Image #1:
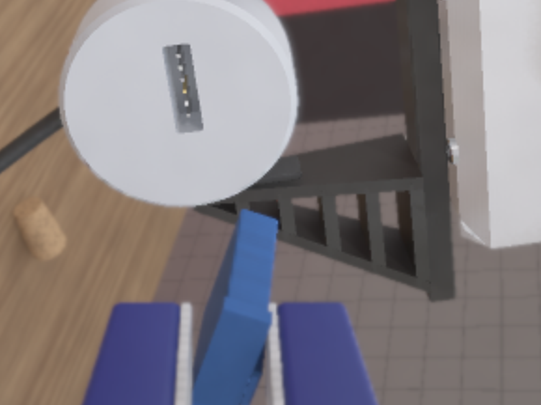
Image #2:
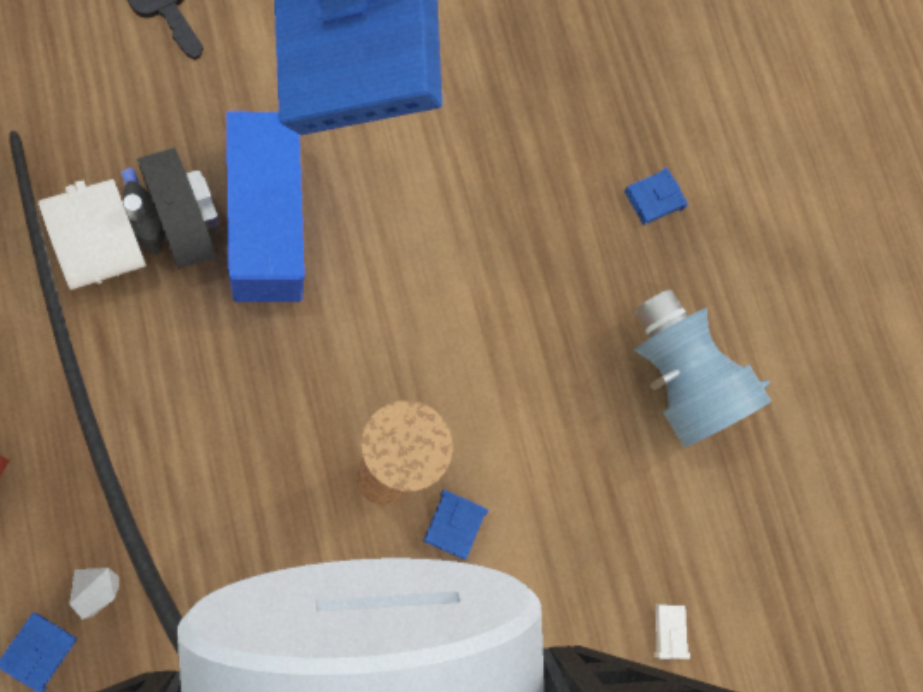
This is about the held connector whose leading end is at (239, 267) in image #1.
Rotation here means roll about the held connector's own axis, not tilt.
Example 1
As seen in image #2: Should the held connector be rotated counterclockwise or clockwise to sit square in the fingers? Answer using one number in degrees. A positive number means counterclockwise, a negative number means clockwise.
-17.2
